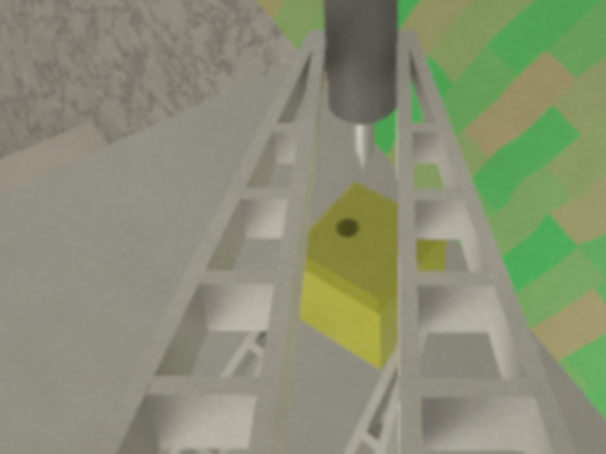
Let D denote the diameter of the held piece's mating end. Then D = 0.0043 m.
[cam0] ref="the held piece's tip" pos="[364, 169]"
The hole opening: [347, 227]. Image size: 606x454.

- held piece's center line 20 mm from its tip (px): [362, 86]
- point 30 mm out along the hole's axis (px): [342, 125]
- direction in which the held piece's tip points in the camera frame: [0.01, 0.84, 0.55]
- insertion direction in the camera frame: [0.01, 0.78, 0.62]
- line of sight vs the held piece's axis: 49 deg
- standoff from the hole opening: 21.5 mm
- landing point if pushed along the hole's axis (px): [366, 240]
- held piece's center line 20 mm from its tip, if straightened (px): [361, 92]
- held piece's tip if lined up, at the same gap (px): [344, 157]

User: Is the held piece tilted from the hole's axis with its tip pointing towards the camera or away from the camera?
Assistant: towards

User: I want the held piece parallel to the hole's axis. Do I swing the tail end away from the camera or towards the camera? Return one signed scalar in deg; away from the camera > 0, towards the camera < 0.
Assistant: -5

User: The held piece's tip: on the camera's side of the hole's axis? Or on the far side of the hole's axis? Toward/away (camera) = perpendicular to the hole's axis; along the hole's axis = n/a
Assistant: camera's side

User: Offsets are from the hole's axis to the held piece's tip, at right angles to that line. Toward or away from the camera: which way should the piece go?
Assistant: Away from the camera
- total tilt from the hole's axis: 5 deg
